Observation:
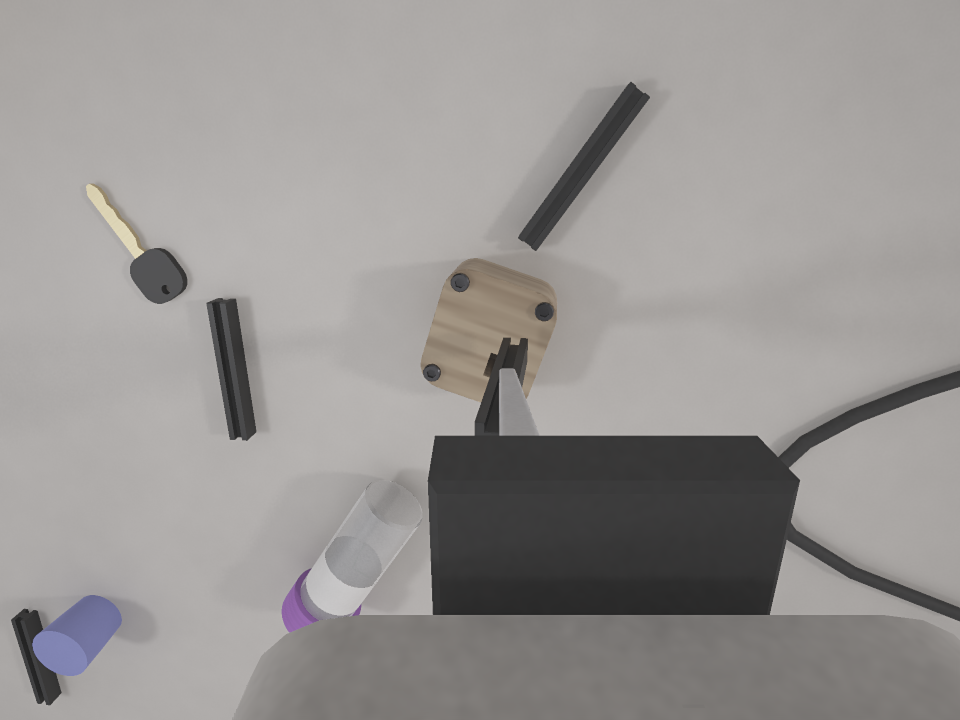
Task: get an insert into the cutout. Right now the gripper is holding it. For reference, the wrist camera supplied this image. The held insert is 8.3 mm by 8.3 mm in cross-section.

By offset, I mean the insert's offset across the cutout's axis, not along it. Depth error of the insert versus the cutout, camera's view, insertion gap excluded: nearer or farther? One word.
nearer

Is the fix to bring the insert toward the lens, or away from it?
Away from the lens, 13 mm.

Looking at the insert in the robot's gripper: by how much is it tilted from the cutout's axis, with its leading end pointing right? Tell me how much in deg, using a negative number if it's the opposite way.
1

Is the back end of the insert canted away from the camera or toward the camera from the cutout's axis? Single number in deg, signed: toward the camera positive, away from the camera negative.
-2

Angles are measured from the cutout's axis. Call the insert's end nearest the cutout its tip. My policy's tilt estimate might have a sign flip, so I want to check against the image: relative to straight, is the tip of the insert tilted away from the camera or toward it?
The tip is tilted toward the camera.

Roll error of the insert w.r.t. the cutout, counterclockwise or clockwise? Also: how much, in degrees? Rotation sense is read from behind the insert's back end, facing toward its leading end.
Counterclockwise, 18 deg

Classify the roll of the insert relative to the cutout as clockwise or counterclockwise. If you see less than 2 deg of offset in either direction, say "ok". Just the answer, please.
Counterclockwise
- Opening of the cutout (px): (499, 368)
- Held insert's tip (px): (515, 349)
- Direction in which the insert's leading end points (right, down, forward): [0.15, -0.36, 0.92]
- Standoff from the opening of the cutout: 12 mm
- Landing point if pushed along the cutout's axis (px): (517, 338)
